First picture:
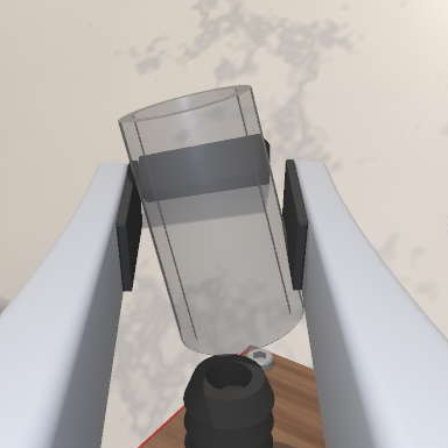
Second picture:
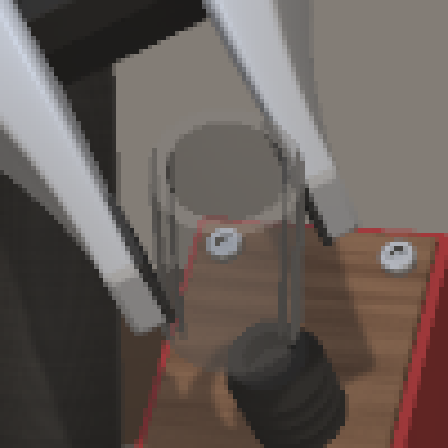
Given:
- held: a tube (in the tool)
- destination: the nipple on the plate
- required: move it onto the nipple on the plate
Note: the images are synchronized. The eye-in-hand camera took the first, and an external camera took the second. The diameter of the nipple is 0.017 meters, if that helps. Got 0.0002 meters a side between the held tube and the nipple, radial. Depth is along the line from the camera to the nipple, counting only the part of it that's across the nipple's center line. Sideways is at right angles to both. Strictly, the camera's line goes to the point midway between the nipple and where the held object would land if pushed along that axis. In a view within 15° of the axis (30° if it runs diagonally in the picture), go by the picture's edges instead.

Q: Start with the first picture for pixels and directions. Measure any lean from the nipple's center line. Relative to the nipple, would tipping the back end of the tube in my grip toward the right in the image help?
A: Yes
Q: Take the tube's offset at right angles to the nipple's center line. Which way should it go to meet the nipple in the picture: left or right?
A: Left
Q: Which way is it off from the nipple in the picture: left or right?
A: Right
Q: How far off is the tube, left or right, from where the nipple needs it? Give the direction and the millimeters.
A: 2.3 mm right
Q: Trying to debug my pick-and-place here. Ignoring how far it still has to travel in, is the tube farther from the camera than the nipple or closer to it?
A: Closer
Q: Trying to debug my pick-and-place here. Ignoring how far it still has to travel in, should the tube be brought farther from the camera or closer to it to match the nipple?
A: Farther
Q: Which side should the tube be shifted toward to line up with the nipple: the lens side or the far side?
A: the far side
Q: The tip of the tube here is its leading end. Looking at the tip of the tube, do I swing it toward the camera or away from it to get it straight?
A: Away
